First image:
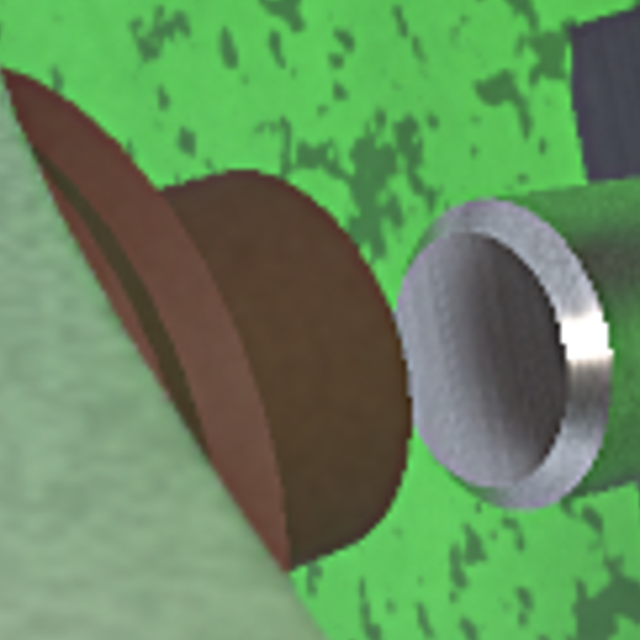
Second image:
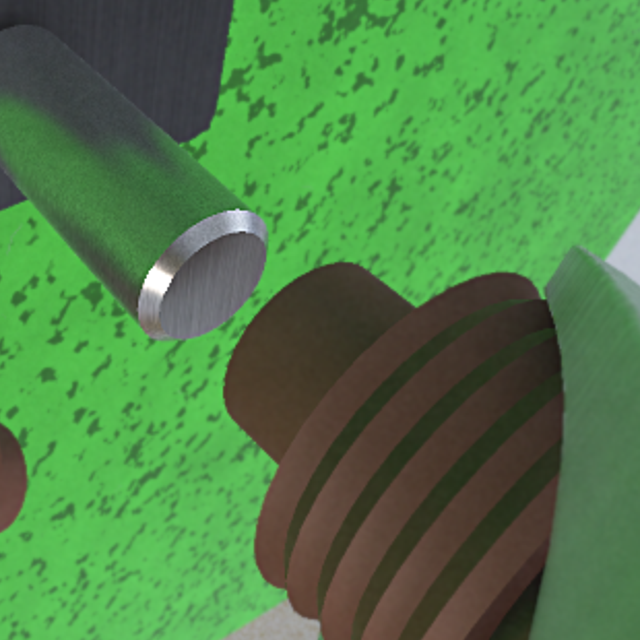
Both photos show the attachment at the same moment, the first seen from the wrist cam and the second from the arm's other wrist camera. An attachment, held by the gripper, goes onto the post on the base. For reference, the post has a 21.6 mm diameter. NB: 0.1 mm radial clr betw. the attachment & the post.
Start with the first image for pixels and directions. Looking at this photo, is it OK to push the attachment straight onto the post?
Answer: Not yet. Swing the attachment's rear end 6.5° toward the top of the picture, pivoting on its leading end. Shift the attachment 2 mm toward the bottom of the picture and 5 mm nearer to the camera. Then guide it straight on.
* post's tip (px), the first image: [477, 360]
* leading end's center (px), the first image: [276, 362]
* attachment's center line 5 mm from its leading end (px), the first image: [218, 382]
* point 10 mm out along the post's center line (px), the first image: [365, 383]
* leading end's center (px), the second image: [302, 347]
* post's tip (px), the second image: [214, 286]
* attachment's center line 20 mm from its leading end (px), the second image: [409, 440]
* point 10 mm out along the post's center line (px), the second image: [260, 333]
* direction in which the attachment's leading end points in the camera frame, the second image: [-0.71, -0.61, 0.35]
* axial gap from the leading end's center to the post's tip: 13 mm
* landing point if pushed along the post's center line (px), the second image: [240, 286]
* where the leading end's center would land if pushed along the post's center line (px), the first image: [426, 333]
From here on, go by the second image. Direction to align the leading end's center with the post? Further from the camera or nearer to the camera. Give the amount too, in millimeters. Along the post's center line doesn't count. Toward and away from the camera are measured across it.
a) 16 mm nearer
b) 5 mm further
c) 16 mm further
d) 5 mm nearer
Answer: d
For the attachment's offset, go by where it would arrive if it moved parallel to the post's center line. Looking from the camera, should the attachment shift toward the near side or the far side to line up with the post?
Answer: Near side
